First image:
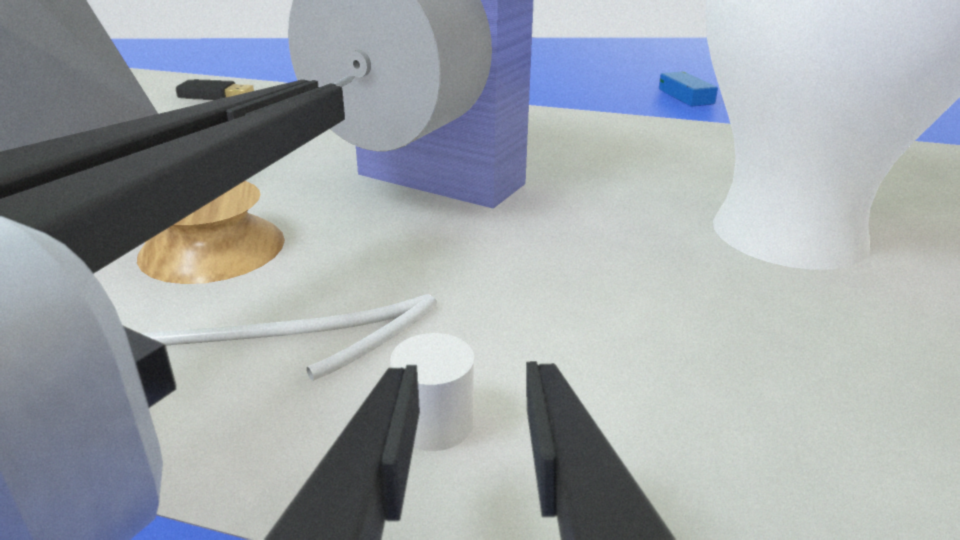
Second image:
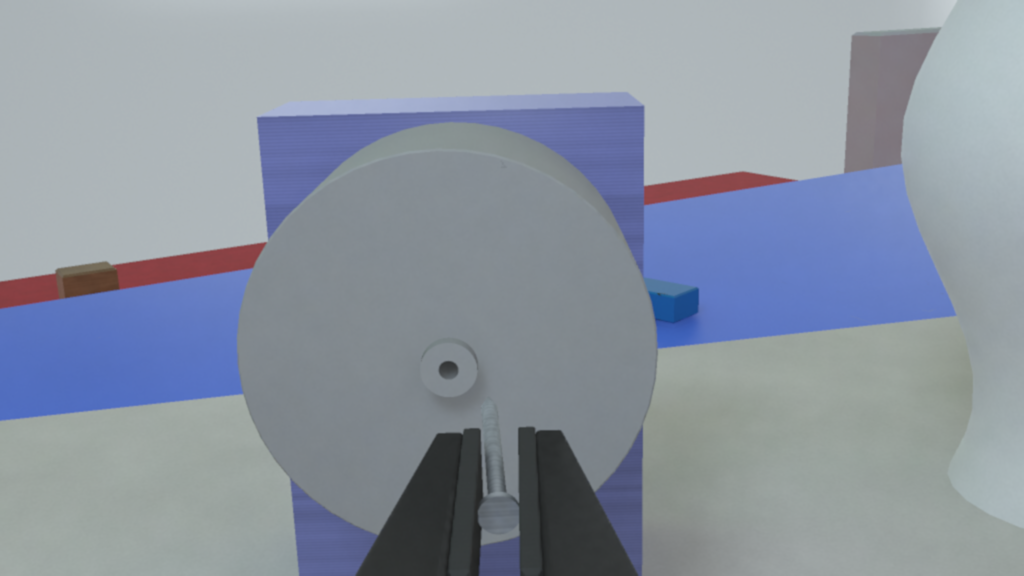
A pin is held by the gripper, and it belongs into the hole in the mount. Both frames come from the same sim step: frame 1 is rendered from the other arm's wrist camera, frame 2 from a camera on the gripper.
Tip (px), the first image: (354, 76)
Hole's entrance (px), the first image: (356, 64)
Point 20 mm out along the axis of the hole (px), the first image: (316, 78)
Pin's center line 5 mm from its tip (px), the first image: (345, 81)
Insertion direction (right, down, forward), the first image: [0.50, -0.44, 0.75]
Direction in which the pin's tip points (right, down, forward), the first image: [0.44, -0.51, 0.74]
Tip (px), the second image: (488, 397)
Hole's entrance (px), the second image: (448, 370)
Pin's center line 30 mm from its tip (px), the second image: (498, 509)
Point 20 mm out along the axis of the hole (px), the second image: (439, 422)
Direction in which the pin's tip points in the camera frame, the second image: [-0.06, -0.33, 0.94]
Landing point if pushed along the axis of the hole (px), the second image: (489, 376)
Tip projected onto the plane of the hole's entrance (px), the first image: (371, 70)

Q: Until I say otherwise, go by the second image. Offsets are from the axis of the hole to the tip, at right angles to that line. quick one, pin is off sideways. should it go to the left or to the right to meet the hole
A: to the left

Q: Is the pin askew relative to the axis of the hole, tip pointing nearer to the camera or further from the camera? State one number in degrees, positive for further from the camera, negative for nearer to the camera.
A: -3

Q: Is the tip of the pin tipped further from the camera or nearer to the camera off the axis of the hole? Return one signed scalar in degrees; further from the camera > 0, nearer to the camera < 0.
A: -3

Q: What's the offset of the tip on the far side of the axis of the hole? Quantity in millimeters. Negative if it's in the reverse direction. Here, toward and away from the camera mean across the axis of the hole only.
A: +0.2

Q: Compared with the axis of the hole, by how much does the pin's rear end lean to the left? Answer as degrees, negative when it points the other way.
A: -4

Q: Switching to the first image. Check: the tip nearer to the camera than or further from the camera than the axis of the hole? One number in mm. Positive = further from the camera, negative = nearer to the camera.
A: -5.2

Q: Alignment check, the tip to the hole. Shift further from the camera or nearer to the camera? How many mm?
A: Further, 5.2 mm

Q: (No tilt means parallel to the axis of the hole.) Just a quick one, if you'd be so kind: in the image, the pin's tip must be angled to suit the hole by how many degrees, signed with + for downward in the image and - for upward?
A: +5°

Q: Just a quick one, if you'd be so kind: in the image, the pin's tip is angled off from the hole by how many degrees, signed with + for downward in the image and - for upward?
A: -5°

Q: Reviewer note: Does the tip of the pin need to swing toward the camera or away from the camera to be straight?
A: The tip needs to swing 2° toward the camera.

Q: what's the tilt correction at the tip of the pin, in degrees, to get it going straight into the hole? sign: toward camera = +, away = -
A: +2°
